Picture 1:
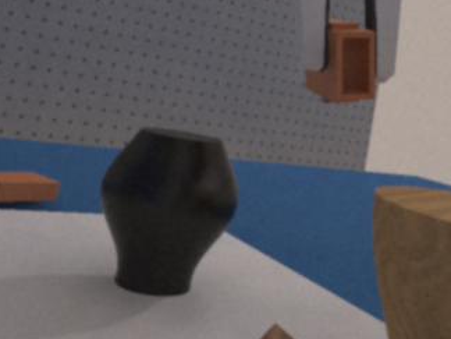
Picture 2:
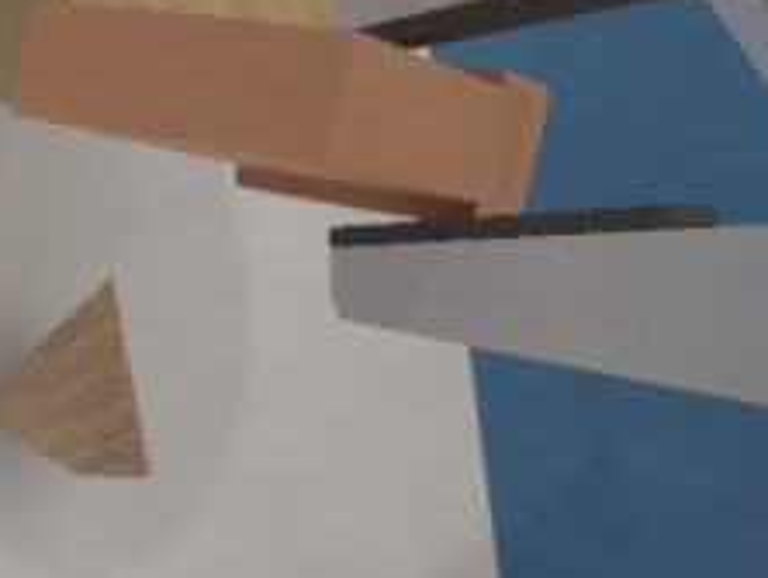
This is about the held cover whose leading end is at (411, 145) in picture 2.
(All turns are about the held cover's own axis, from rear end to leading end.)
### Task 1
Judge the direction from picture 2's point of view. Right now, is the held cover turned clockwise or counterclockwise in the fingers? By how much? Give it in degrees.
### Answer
clockwise, 12°
